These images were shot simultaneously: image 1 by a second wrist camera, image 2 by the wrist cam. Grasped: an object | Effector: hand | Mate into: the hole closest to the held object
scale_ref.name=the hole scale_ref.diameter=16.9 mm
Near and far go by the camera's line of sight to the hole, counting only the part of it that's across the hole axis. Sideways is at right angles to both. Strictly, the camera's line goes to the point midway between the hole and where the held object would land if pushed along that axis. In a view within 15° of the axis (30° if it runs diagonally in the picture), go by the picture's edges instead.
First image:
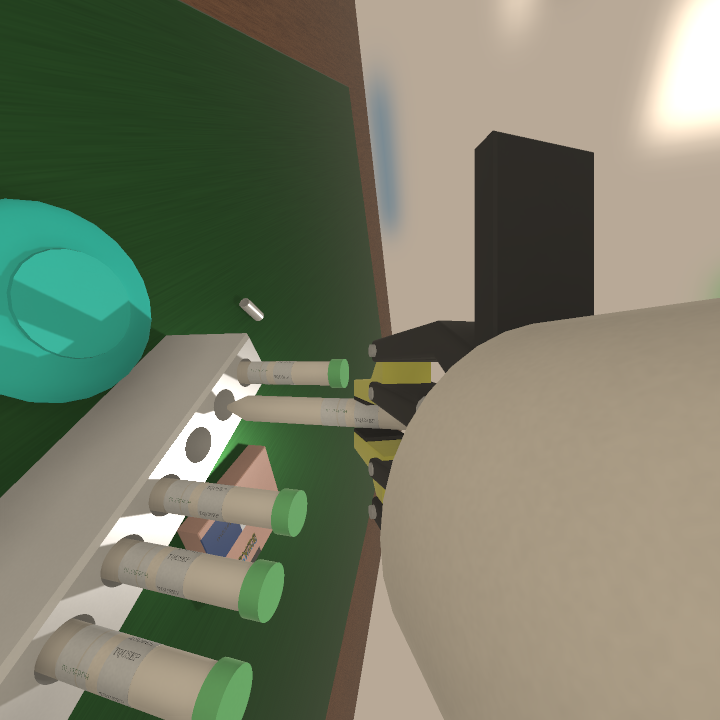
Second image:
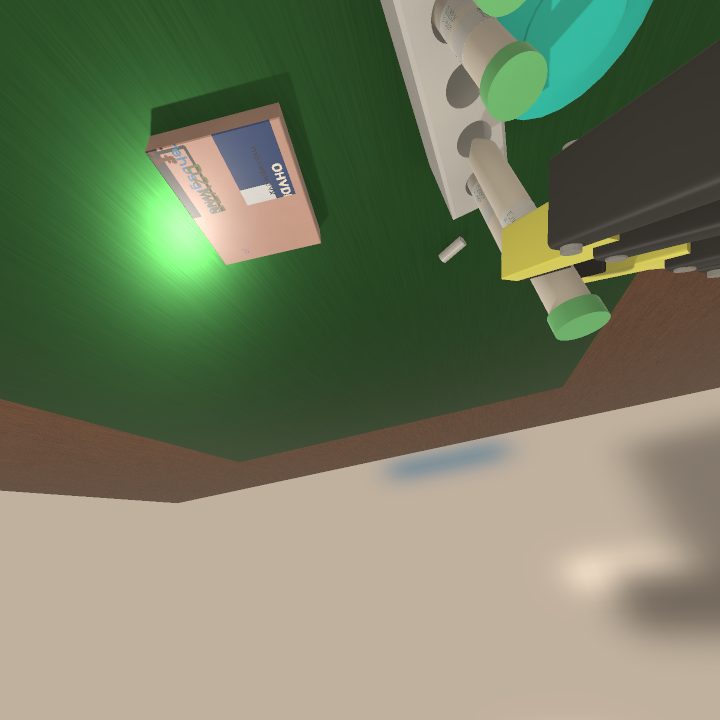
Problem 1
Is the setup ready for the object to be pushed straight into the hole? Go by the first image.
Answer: Yes. It's lined up and straight, so slide it straight in.
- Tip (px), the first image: [229, 407]
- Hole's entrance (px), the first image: [224, 404]
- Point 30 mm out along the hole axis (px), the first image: [274, 406]
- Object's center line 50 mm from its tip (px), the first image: [316, 411]
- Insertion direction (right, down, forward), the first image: [-0.96, 0.00, 0.27]
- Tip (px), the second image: [474, 141]
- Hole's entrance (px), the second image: [474, 139]
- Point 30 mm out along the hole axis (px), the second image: [495, 175]
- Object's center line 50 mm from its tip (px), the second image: [512, 206]
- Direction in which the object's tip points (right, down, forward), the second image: [-0.14, -0.86, 0.49]
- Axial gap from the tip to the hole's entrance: 3.0 mm
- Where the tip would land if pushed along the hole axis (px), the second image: [473, 138]
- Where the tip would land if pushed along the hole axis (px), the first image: [224, 406]
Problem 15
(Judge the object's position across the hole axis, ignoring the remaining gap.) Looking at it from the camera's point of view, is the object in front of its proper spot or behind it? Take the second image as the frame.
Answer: front
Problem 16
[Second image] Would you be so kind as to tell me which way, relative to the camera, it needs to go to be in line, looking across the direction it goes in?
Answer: Away from the camera
